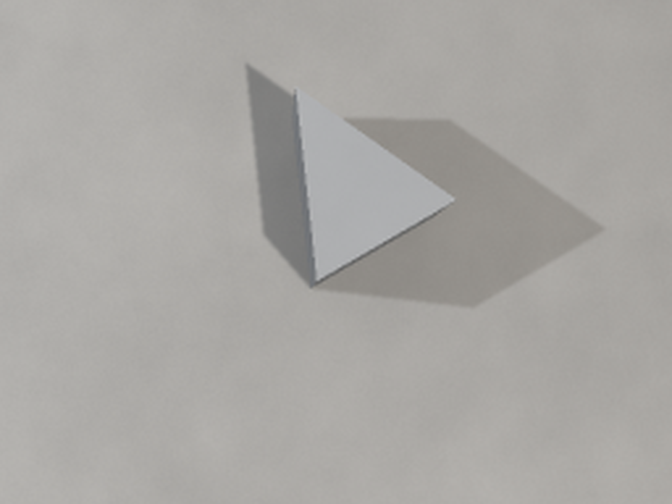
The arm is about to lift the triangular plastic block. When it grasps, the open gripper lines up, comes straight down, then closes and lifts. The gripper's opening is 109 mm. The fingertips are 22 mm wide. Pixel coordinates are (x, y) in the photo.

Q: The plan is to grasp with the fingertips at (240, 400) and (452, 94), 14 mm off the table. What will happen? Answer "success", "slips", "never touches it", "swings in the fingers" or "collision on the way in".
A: success
